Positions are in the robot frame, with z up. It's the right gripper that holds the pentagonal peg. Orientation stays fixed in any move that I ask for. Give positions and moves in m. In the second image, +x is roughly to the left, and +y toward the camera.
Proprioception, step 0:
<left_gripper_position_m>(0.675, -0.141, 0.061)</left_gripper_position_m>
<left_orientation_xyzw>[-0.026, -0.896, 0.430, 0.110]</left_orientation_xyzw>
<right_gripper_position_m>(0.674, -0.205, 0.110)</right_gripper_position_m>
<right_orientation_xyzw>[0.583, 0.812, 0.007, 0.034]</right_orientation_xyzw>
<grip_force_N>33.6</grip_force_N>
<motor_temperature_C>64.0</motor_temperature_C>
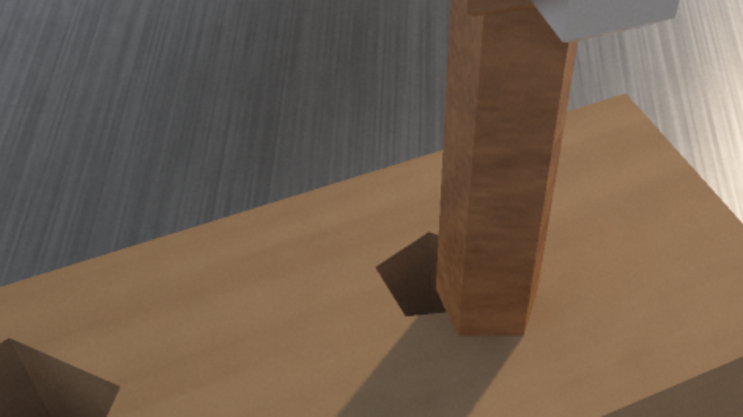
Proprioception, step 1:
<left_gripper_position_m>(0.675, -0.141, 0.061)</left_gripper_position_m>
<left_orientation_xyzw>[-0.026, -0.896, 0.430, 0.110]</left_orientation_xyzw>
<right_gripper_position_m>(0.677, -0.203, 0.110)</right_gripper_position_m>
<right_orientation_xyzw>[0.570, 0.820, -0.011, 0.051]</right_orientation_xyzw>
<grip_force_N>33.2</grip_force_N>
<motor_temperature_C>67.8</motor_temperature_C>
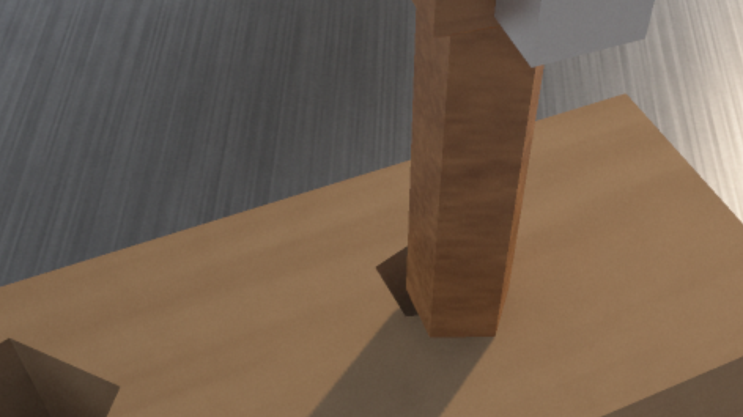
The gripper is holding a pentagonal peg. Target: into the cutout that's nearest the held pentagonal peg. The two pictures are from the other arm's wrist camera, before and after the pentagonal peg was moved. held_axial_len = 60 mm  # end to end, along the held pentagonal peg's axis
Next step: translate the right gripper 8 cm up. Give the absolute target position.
(0.677, -0.203, 0.190)
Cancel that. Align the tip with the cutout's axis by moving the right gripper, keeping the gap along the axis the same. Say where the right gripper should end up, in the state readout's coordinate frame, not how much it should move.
(0.679, -0.208, 0.110)
